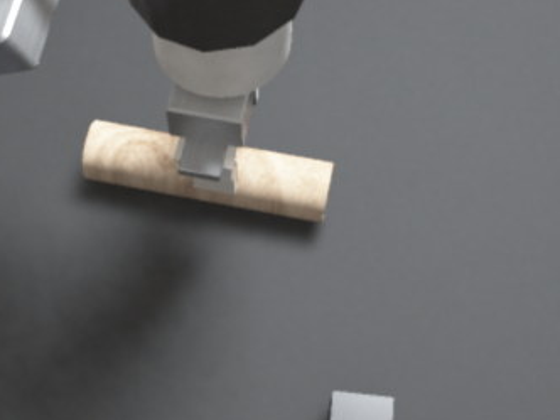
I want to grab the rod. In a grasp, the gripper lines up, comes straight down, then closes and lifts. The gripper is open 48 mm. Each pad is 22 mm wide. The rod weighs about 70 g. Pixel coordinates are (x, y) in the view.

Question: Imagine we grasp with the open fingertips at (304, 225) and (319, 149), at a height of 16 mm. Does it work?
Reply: Yes.
